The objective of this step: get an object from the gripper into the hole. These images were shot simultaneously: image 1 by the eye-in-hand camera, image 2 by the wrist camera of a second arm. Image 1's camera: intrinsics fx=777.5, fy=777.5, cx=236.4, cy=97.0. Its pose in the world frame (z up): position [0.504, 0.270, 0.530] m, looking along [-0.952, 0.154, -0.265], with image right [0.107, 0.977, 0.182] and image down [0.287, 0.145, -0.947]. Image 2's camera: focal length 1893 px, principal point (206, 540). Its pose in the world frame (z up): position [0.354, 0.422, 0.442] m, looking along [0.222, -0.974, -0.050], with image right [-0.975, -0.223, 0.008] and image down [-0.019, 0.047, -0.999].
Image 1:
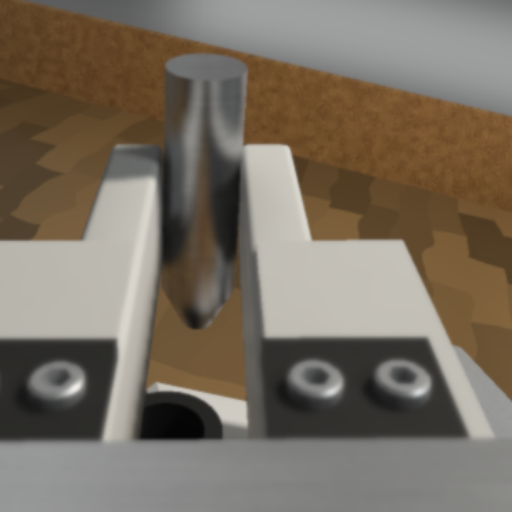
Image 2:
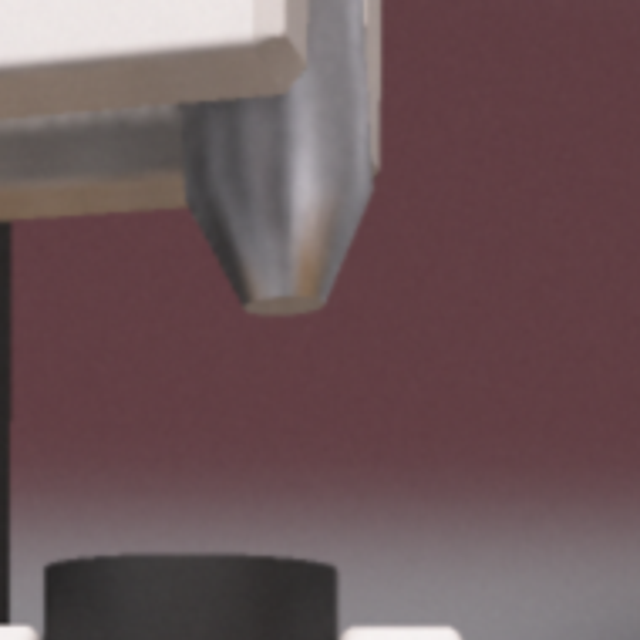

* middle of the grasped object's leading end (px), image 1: (196, 319)
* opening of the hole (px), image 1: (164, 431)
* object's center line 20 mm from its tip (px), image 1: (200, 224)
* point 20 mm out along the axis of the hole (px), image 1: (163, 337)
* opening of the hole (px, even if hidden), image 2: (190, 569)
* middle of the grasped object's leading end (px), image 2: (283, 305)
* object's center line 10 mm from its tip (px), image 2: (277, 166)
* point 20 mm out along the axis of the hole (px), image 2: (192, 302)
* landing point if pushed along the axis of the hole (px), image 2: (283, 558)
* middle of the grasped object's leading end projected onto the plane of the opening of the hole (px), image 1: (196, 398)
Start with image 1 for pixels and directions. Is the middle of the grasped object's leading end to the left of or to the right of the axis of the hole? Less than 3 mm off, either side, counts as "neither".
right
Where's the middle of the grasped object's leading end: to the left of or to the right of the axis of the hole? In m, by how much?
0.0060 m right
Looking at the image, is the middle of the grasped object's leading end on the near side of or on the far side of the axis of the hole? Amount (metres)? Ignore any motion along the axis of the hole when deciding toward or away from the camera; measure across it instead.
0.0083 m to the far side
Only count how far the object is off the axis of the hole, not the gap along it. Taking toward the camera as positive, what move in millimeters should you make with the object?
8.3 mm
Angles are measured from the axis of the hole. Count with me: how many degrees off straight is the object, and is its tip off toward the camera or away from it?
2 degrees, away from the camera.
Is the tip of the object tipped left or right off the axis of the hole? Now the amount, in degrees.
1° left
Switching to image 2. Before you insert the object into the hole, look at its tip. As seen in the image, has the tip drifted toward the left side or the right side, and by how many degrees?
The right side, 3 degrees
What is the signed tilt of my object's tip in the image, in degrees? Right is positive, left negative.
3°
